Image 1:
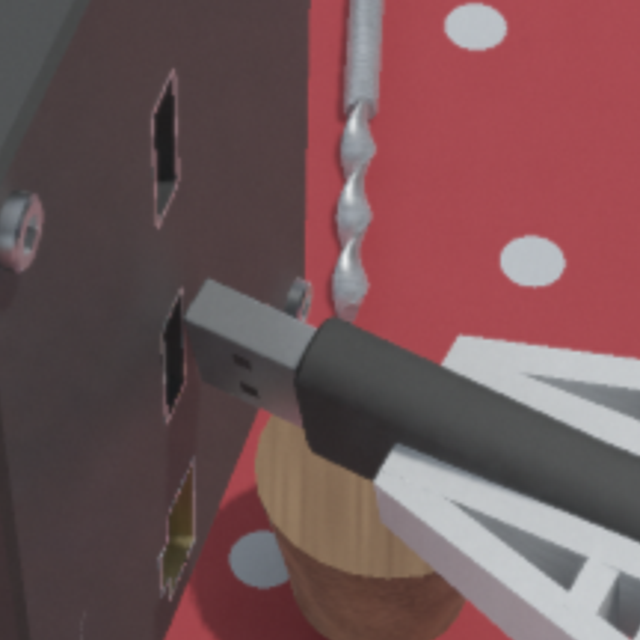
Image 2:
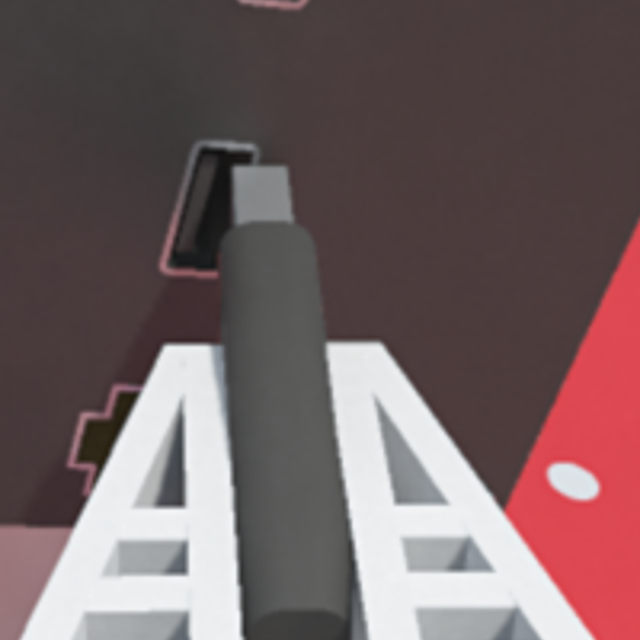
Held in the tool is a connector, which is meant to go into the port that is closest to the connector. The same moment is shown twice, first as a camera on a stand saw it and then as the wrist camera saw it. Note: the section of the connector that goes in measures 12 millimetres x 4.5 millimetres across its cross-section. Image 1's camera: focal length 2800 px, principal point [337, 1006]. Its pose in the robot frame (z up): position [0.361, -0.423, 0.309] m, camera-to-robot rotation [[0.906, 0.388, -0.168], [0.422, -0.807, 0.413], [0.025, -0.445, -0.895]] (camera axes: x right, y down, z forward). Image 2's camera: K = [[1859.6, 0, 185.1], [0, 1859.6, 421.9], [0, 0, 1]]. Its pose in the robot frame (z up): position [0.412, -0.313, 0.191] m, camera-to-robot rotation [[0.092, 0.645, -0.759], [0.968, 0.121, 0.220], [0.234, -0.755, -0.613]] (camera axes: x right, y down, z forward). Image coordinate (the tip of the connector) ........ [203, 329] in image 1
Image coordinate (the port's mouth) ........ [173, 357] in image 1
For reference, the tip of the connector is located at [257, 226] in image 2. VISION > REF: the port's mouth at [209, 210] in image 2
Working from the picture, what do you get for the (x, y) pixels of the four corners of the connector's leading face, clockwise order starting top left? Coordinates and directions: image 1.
[206, 276], [224, 341], [200, 381], [181, 317]

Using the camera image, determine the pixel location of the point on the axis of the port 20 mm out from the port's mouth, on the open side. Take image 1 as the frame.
[387, 414]

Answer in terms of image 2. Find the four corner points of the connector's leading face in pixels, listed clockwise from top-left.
[231, 164], [286, 164], [282, 285], [229, 286]

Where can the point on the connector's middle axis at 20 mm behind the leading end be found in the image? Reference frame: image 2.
[269, 374]

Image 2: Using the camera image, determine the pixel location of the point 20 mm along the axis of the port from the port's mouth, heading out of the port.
[268, 363]

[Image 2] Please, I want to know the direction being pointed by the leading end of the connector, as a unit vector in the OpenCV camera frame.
[-0.02, -0.64, 0.77]

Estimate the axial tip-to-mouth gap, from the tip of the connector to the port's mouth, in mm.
1.4 mm

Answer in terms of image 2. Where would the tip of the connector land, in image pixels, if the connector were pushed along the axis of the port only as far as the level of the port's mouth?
[253, 216]

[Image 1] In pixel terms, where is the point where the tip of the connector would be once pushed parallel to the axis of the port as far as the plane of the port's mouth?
[188, 325]

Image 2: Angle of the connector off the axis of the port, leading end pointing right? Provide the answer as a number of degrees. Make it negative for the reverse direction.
10

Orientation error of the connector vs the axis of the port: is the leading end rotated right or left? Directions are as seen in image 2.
Right

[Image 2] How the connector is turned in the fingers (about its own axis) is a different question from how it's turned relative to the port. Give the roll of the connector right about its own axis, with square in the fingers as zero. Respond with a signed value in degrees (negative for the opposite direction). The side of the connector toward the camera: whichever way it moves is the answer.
0

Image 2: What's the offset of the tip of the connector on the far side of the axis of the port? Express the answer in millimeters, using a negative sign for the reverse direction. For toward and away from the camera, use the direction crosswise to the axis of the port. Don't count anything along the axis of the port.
2.4

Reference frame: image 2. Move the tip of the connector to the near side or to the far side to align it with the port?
Near side

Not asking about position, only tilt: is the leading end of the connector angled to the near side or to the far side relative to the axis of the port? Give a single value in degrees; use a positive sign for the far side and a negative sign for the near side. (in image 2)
6

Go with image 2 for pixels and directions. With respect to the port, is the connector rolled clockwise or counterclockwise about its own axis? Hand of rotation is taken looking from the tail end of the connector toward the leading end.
Counterclockwise

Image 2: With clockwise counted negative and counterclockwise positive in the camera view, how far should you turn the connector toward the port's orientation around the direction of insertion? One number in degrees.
-14°
